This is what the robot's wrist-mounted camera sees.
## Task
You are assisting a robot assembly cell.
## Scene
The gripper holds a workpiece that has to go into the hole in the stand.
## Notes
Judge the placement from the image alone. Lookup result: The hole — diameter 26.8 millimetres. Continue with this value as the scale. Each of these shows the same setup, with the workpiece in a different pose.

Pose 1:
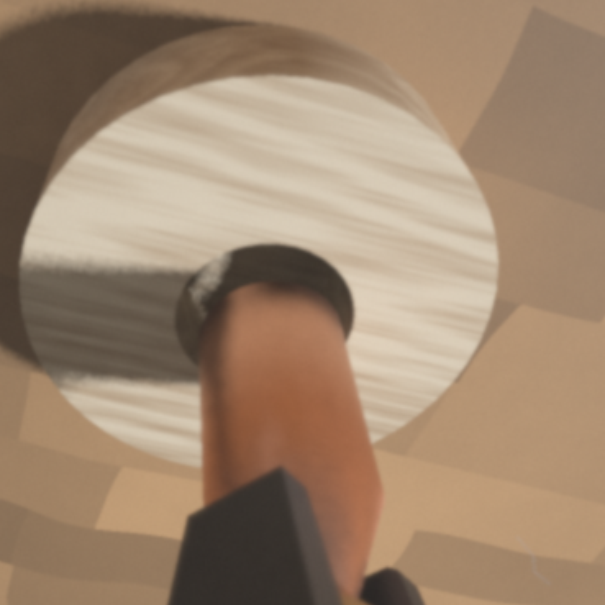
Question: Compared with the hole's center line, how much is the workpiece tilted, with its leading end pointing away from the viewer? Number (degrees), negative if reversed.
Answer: -2
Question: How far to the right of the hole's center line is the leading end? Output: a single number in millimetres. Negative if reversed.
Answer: 0.5
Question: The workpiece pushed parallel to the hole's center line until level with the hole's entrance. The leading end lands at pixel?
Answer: [269, 335]
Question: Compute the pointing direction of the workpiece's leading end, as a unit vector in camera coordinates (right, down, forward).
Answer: [-0.03, -0.68, 0.74]

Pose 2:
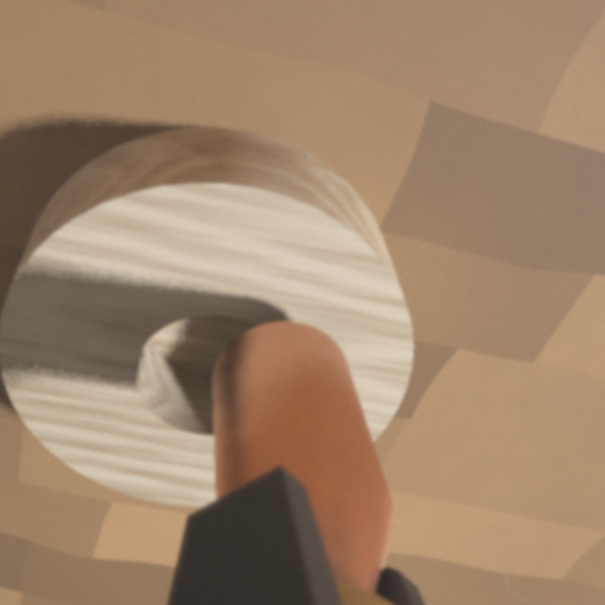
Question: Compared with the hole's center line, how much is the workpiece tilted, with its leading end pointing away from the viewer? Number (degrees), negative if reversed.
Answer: 7
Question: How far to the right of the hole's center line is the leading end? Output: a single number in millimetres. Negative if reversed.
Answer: 11.0
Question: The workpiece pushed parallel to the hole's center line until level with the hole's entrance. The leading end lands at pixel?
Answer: [277, 352]
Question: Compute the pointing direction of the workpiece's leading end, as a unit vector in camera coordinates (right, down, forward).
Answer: [-0.01, -0.54, 0.84]

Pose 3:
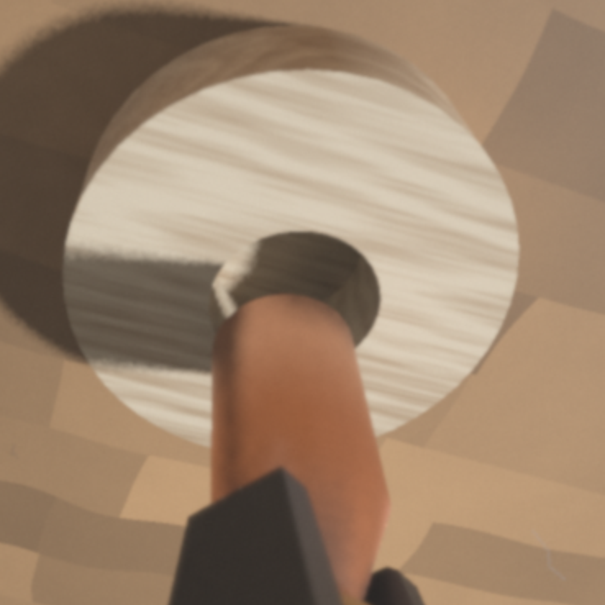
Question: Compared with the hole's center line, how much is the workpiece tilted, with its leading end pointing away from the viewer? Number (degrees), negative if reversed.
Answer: 0
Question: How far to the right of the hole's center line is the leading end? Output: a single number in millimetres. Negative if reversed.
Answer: -2.7
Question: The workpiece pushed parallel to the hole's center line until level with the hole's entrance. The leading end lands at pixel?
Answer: [279, 327]
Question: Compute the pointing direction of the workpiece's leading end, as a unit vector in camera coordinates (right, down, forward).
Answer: [0.01, -0.64, 0.77]

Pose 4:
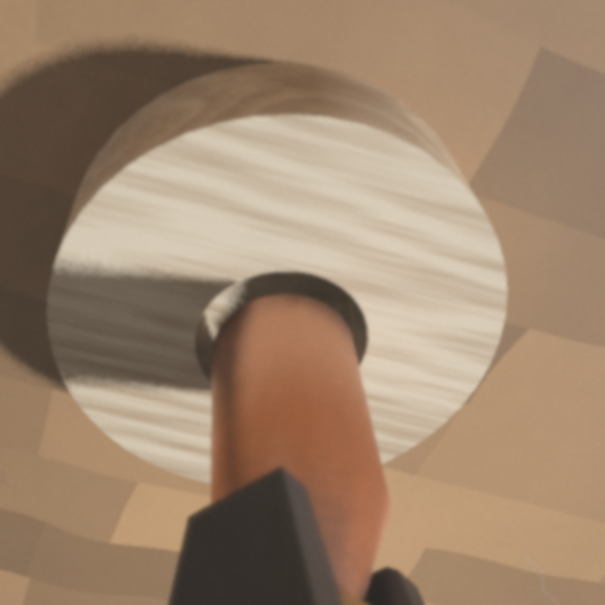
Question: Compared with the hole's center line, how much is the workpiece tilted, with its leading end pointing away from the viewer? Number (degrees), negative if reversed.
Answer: 0
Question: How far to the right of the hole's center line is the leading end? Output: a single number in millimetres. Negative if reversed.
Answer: 0.0
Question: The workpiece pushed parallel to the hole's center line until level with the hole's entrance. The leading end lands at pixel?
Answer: [281, 345]
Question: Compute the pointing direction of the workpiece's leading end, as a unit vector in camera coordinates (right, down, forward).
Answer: [0.01, -0.64, 0.77]

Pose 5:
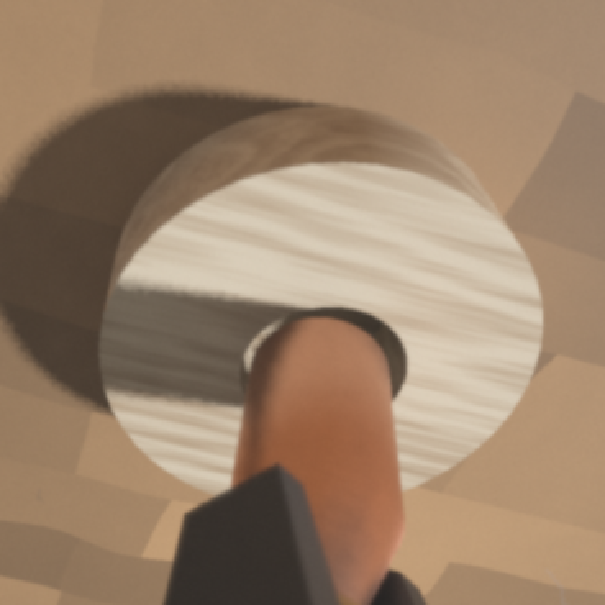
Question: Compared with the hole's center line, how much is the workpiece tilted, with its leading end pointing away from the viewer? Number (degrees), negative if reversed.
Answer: 6
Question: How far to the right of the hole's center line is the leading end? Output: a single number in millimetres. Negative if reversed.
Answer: -0.8
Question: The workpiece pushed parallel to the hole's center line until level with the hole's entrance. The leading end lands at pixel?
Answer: [316, 365]
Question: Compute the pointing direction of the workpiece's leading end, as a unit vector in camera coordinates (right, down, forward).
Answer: [0.14, -0.57, 0.81]

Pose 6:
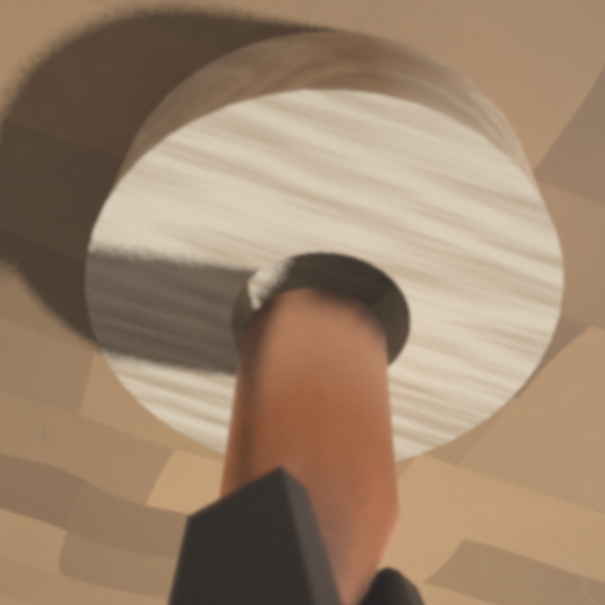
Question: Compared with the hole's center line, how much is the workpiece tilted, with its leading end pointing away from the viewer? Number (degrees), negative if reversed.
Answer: 0
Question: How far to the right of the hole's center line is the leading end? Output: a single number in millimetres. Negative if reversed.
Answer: -1.0
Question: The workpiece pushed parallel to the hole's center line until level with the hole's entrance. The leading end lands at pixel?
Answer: [312, 337]
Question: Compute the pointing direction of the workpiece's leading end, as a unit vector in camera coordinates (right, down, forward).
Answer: [0.12, -0.67, 0.73]

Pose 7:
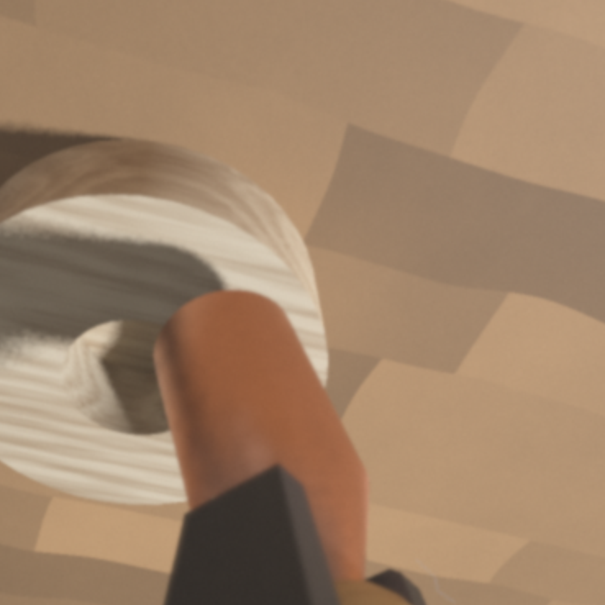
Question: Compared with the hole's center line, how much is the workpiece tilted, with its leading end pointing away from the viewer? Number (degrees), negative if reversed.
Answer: 1
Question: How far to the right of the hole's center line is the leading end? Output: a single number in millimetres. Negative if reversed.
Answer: 13.6
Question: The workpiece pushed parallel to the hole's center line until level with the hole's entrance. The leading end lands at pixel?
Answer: [223, 306]
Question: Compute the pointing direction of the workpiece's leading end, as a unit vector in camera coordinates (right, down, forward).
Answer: [-0.21, -0.62, 0.75]

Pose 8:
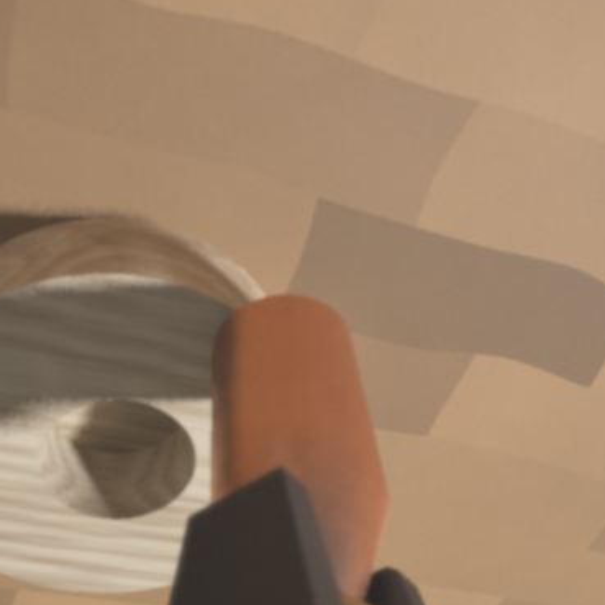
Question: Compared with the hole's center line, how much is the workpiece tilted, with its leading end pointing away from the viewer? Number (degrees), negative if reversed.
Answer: -5
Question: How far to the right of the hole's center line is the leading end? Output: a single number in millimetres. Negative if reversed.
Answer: 28.6
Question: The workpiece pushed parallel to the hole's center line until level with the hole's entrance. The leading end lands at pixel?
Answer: [279, 342]
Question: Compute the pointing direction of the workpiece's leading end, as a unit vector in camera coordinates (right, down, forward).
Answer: [0.01, -0.64, 0.77]
